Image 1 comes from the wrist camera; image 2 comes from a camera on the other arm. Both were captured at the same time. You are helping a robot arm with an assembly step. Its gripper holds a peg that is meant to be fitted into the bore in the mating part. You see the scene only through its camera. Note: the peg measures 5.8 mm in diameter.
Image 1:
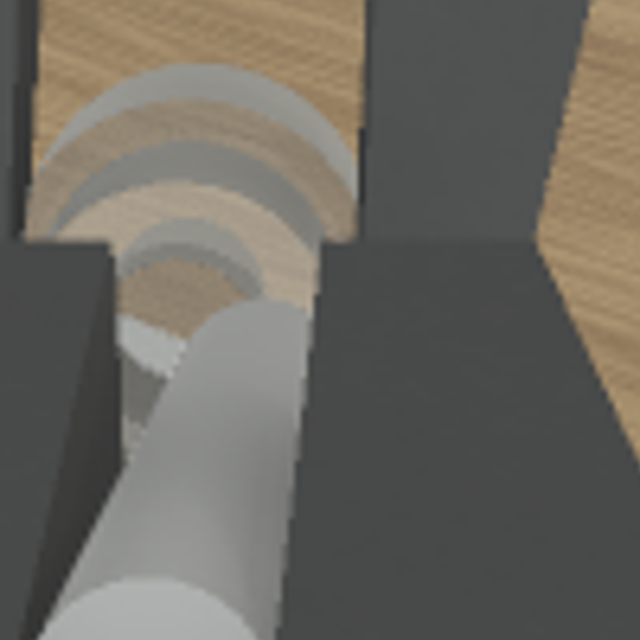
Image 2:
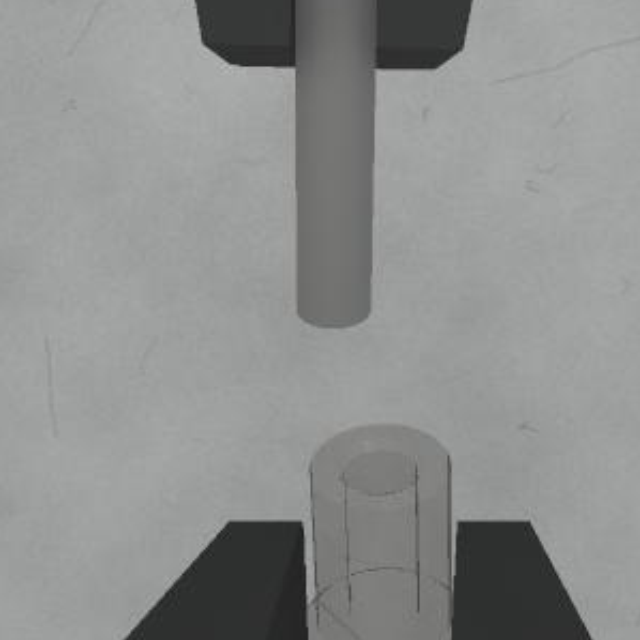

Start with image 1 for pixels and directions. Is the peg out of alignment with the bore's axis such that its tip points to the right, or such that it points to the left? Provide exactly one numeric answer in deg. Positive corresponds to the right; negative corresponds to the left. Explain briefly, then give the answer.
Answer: Tip at [264, 390]
30 mm back along its center line: [205, 551]
If it were straight, that would be at [251, 549]
The difference has a component of 46.6 px to the left
At about 37.55 px/mm, that's 46.6 / 37.55 = 1.2 mm
Its rear end leans asin(1.2 / 30) = 2° that way, so its tip points to the right
Answer: 2
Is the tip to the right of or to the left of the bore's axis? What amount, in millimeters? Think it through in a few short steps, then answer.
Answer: Tip at [264, 390], bore at [175, 349]
Gap along the axis ≈ 15.5 mm
Pushed straight in, it lands at [268, 328]
Its miss has a component of 93.0 px to the right
Scale that way ≈ 28.26 px/mm
Offset = 93.0 / 28.26 = 3.3 mm
Answer: Right, 3.3 mm
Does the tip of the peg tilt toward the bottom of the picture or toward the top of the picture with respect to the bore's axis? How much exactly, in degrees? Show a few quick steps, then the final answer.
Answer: Tip at [264, 390]
30 mm back along its center line: [205, 551]
If it were straight, that would be at [251, 549]
The difference has a component of 2.1 px toward the bottom of the picture
At about 38.28 px/mm, that's 2.1 / 38.28 = 0.1 mm
Its rear end leans asin(0.1 / 30) = 0° that way
Answer: 0°
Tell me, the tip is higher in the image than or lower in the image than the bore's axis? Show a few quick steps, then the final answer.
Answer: Tip at [264, 390], bore at [175, 349]
Gap along the axis ≈ 15.5 mm
Pushed straight in, it lands at [268, 328]
Its miss has a component of 20.8 px toward the top of the picture
Scale that way ≈ 28.7 px/mm
Offset = 20.8 / 28.7 = 0.7 mm
Answer: Higher
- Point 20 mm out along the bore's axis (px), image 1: [158, 433]
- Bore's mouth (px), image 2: [380, 465]
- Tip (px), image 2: [333, 308]
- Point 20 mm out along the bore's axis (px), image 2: [374, 252]
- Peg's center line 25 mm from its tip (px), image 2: [336, 9]
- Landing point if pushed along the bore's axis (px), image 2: [340, 472]
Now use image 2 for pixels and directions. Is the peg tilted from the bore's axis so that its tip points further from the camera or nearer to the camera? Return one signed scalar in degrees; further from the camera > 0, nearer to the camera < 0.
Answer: 0
